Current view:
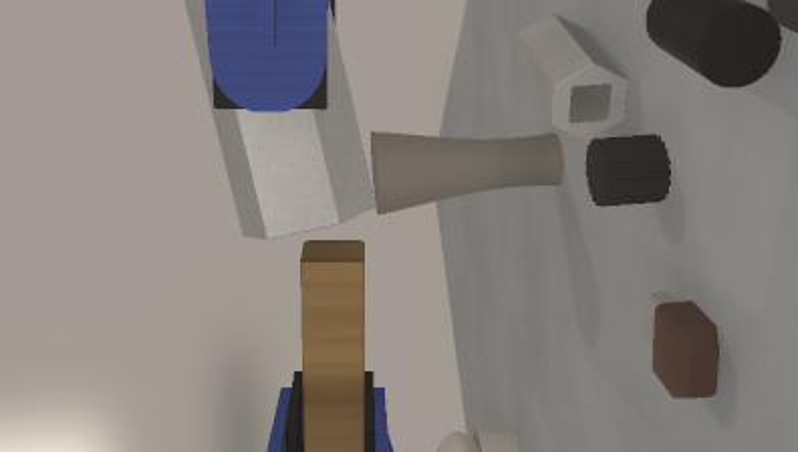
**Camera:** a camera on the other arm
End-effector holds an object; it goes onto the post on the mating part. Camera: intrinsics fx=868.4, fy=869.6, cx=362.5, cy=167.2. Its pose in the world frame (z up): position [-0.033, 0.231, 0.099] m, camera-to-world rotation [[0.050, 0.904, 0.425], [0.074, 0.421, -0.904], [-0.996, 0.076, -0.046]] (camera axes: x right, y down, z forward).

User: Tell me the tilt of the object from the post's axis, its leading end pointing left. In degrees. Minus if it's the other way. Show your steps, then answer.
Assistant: Leading end at (309, 221)
20 mm back along its center line: (286, 124)
If it were straight, that would be at (308, 124)
The difference has a component of 22.1 px left
At about 5.07 px/mm, that's 22.1 / 5.07 = 4.4 mm
Its rear end leans asin(4.4 / 20) = 13° that way, so its leading end points right
Answer: -13

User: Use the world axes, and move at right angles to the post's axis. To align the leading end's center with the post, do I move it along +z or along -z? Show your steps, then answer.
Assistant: Move right ≈ 4.7 mm, along [0.06, 0.02, -1.00]
Move farther from the camera ≈ -0.2 mm, along [0.18, -0.98, -0.01]
z: 4.7 × -1.0 + -0.2 × -0.01 = -4.7 mm
Answer: -z

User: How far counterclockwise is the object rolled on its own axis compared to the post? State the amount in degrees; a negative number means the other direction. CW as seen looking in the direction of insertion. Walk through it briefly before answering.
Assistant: Across its leading end, its midline runs from (247, 235) to (372, 207)
Matched to the post, that would run from (246, 235) to (372, 207)
So it's rolled about 1° clockwise
Answer: -1

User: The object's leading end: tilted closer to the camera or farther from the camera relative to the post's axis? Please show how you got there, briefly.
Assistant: If it were straight, the object would be seen about 72° from end-on
It's seen about 82° from end-on
Its rear end leans 82 - 72 = 10° farther from the camera, so its leading end points closer to the camera
Answer: Closer

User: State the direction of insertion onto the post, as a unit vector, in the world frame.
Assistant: [0.98, 0.18, 0.06]
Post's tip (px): (333, 251)
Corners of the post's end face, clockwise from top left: (304, 240), (364, 240), (364, 262), (299, 262)
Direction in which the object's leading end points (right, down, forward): [0.23, 0.97, 0.10]
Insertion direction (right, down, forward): [0.00, 0.97, 0.25]
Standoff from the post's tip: 6.3 mm
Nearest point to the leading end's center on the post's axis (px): (333, 221)
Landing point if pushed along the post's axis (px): (310, 251)
